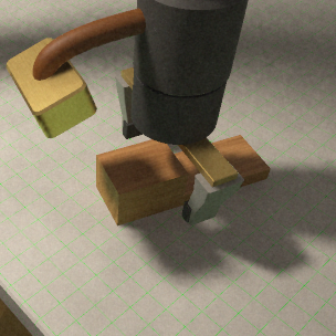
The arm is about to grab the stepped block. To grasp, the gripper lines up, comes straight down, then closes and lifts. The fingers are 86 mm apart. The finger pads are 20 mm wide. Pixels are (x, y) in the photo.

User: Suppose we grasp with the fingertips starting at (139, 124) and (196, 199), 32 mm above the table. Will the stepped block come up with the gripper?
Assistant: Yes
